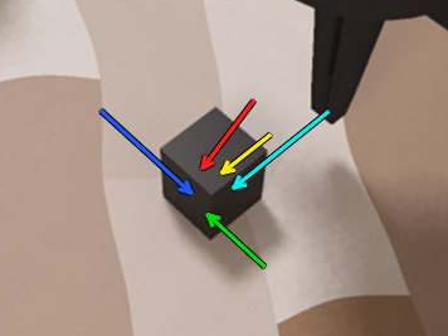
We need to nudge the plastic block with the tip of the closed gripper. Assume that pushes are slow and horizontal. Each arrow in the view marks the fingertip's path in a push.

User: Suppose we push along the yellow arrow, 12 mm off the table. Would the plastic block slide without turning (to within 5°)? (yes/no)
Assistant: yes

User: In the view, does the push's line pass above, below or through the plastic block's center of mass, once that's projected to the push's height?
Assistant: Through it

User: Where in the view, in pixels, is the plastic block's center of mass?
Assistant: [212, 174]

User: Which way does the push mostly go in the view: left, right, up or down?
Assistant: left

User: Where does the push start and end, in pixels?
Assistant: From [269, 135] to [222, 172]
